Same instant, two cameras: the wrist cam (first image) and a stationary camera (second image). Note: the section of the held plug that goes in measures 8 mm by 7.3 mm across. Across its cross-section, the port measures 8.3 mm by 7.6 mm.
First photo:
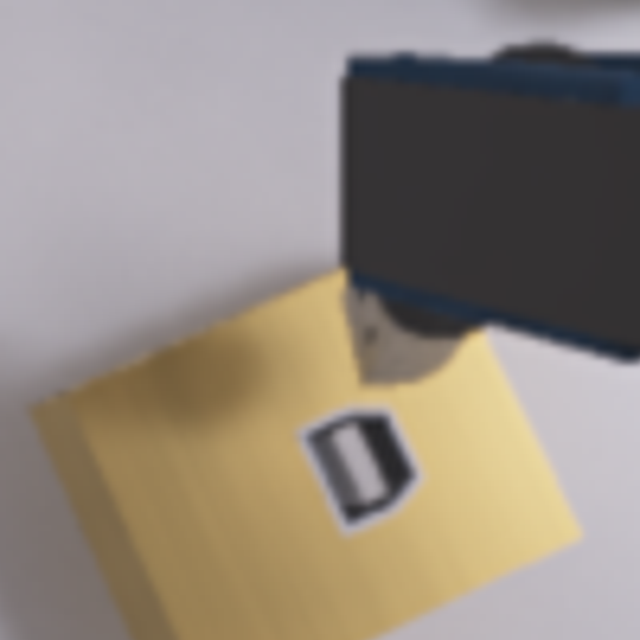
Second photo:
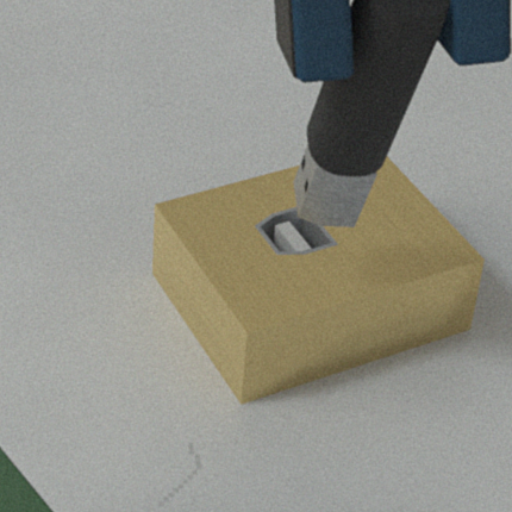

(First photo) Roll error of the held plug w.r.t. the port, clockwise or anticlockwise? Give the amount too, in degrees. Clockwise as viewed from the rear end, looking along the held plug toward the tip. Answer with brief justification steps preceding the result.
Across its tip, its midline runs from (349,342) to (437,336)
Matched to the port, that would run from (355,357) to (431,322)
So it's rolled about 21° clockwise
Answer: Clockwise, 21°

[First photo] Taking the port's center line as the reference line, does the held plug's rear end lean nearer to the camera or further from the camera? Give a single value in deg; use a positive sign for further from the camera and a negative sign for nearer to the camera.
-3

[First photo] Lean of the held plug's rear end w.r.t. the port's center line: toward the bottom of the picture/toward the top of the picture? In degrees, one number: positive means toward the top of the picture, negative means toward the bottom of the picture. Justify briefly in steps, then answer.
Tip at (393,339)
10 mm back along its center line: (425,290)
If it were straight, that would be at (445,324)
The difference has a component of 38.0 px toward the top of the picture
At about 13.21 px/mm, that's 38.0 / 13.21 = 2.9 mm
Its rear end leans asin(2.9 / 10) = 17° that way, so its tip points toward the bottom of the picture
Answer: +17

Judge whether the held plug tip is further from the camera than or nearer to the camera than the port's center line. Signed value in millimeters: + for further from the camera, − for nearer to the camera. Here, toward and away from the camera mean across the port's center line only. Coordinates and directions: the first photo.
0.0
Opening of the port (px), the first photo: (363,462)
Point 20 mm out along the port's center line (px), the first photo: (463,446)
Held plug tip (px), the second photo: (322,201)
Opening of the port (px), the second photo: (293,232)
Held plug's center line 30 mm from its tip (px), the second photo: (382,51)
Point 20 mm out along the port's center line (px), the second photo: (305,115)
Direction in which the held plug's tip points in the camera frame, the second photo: [-0.15, 0.61, 0.77]
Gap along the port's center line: 12.7 mm
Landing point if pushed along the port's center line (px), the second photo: (314,275)
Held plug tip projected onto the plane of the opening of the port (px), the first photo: (334,356)
